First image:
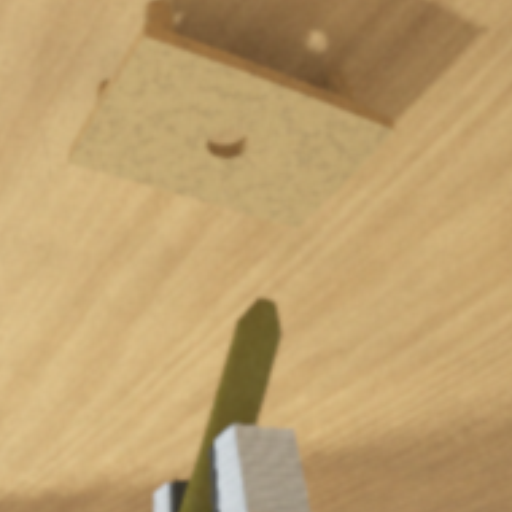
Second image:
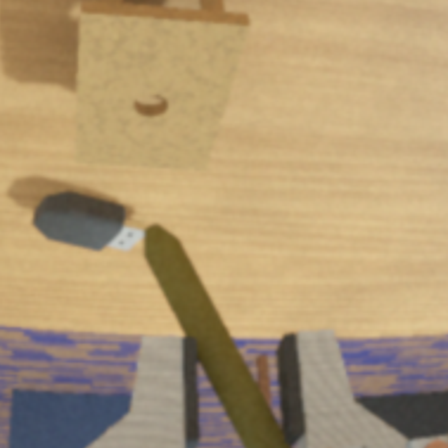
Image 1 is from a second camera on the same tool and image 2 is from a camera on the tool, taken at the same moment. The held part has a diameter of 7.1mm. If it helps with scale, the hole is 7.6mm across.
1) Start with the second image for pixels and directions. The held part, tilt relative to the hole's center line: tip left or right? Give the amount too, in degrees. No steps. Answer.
26° left
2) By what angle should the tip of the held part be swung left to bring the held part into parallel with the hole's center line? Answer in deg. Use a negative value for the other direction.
-26
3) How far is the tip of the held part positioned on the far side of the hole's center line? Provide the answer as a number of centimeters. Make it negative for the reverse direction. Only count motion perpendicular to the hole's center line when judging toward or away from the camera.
-0.3
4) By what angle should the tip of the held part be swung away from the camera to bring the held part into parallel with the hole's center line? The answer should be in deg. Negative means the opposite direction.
+11
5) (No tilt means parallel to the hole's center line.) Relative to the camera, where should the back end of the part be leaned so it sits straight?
Toward the camera
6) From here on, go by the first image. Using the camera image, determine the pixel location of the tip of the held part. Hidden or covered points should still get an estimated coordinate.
x=266, y=300
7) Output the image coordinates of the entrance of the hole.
x=228, y=144
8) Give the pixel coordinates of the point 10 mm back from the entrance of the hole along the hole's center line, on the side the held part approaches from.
x=233, y=189
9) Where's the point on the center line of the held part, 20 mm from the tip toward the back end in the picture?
x=230, y=429
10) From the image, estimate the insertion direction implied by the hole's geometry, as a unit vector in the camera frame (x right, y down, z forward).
[-0.02, -0.80, 0.60]
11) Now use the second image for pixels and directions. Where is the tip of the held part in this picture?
x=151, y=227
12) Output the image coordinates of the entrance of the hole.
x=150, y=105
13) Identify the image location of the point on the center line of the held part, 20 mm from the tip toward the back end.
x=202, y=325
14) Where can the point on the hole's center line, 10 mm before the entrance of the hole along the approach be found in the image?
x=151, y=144
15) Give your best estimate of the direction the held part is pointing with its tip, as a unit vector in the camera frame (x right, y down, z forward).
[-0.45, -0.81, 0.39]
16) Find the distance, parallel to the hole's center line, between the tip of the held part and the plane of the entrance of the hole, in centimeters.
3.1 cm
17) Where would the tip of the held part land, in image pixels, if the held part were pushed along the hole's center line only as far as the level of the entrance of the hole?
x=150, y=95
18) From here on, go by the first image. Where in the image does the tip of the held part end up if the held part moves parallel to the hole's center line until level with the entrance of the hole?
x=246, y=147
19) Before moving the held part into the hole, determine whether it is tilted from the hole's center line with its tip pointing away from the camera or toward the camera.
Toward
